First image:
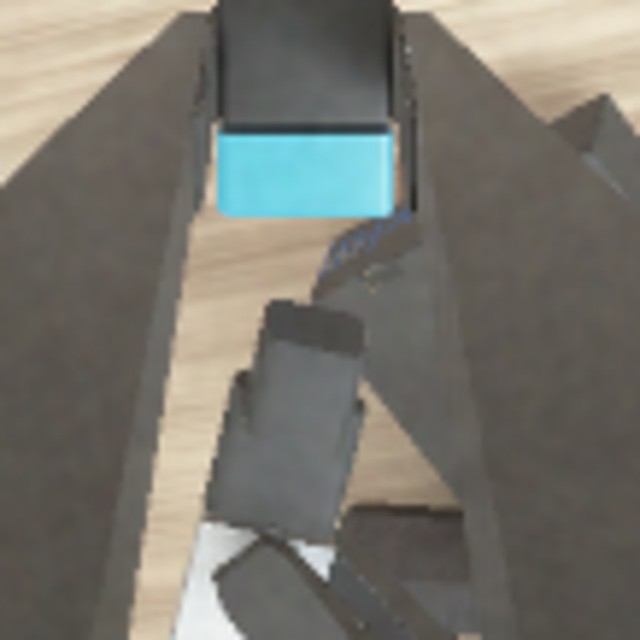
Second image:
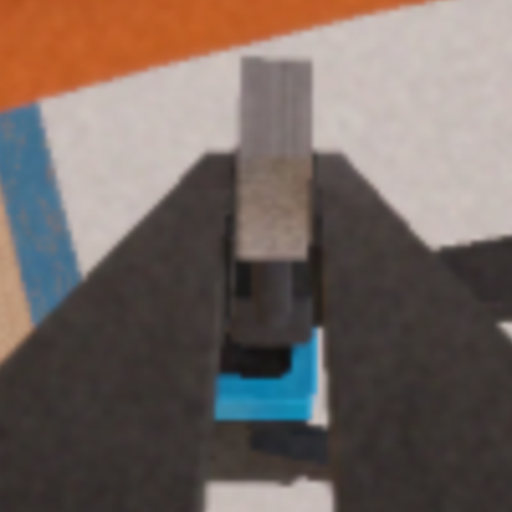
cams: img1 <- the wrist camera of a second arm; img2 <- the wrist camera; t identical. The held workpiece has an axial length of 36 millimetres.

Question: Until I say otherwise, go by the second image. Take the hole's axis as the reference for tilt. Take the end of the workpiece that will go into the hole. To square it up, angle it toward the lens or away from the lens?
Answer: Away from the lens

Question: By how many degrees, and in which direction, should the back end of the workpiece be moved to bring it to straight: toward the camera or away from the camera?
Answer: 13°, toward the camera

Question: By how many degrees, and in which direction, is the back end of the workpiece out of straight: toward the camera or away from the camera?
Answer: 13°, away from the camera

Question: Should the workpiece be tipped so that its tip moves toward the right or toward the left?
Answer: Its tip should move toward the left.

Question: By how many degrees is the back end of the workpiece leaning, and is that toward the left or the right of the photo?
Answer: 3°, toward the left.

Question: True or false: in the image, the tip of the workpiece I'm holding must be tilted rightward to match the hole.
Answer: False

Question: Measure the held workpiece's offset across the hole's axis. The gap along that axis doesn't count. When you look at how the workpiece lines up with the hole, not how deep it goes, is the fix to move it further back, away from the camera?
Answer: Yes

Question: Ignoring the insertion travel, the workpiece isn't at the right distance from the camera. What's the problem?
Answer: It's too close to the camera.

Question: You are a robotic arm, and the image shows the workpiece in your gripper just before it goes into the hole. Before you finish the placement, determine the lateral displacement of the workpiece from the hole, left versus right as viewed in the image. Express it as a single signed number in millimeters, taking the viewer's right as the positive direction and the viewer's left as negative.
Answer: +2 mm
